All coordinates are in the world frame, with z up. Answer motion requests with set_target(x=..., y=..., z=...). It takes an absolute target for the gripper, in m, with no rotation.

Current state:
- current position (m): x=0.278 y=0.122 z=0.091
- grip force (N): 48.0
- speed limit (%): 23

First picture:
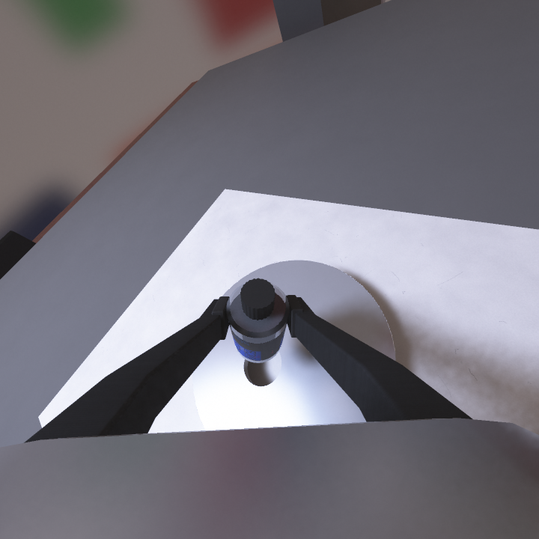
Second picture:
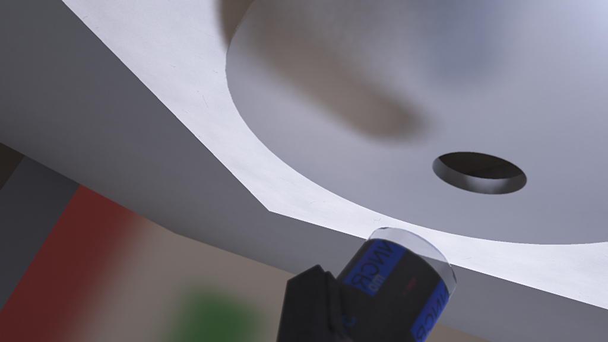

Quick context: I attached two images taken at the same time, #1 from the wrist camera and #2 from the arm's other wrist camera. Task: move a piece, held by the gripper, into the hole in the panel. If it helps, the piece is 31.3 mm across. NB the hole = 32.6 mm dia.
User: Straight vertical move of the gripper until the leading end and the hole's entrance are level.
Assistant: set_target(x=0.278, y=0.122, z=0.052)

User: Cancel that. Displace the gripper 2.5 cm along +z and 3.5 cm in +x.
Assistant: set_target(x=0.313, y=0.122, z=0.116)
